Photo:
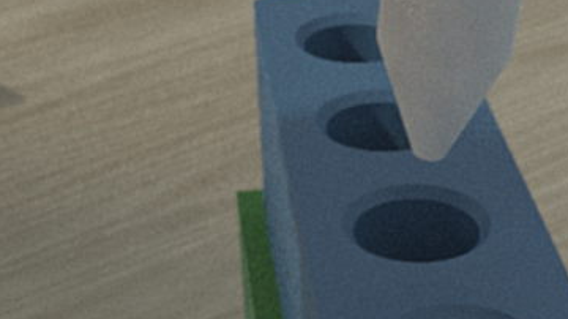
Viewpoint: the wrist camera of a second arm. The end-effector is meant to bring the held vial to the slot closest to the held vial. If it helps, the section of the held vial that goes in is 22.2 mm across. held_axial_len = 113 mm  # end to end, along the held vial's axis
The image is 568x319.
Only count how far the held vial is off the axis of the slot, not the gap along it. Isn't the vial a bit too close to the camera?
Yes

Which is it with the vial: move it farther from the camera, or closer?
Move it farther from the camera, 5.6 mm.

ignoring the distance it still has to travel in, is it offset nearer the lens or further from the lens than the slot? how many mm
nearer the lens, 5.6 mm

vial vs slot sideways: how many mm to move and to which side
1.8 mm, left

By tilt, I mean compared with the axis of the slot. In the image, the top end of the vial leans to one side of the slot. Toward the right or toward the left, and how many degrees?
Toward the right, 5°

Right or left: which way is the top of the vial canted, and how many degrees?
Right, 5 degrees
